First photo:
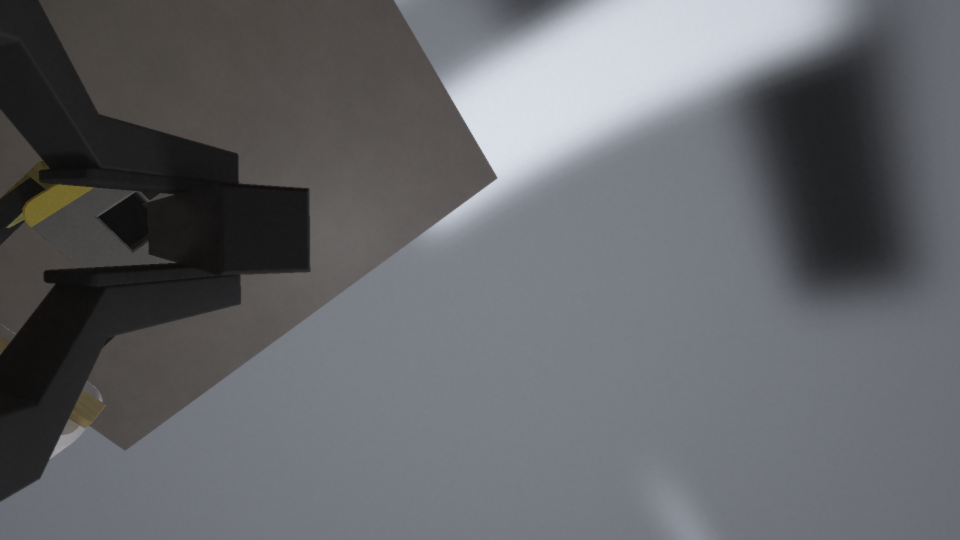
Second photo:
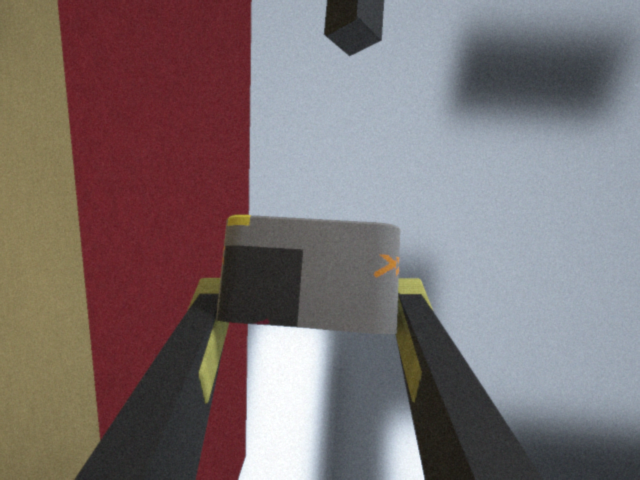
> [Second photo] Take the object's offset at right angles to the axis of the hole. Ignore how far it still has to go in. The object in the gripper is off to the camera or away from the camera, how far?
Away from the camera, 2 mm.
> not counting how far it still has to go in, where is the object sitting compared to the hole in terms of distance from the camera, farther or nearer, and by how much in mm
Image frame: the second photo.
farther, 2 mm
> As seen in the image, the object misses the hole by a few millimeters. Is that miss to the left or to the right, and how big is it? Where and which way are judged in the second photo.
To the right, 6 mm
